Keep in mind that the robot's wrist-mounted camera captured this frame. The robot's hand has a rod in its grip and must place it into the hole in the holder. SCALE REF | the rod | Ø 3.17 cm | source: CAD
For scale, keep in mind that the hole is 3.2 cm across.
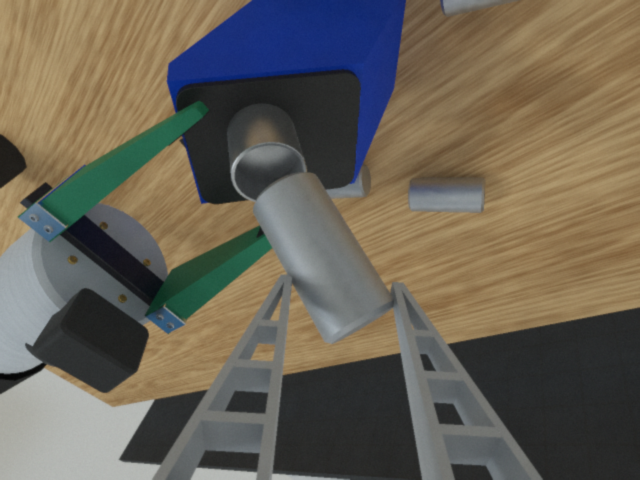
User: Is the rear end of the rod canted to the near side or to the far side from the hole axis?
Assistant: far side
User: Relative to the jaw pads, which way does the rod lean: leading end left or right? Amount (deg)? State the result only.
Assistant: 33 degrees left
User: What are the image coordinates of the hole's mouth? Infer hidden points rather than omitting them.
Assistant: (269, 175)
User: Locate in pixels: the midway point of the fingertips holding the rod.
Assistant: (341, 283)
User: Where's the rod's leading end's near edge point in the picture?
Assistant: (285, 175)
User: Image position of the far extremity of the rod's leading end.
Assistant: (282, 206)
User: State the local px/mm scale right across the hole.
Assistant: 2.2
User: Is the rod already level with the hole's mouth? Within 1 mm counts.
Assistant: no
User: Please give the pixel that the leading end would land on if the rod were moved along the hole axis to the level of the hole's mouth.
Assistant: (278, 170)
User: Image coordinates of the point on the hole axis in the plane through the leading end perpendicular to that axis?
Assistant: (274, 197)
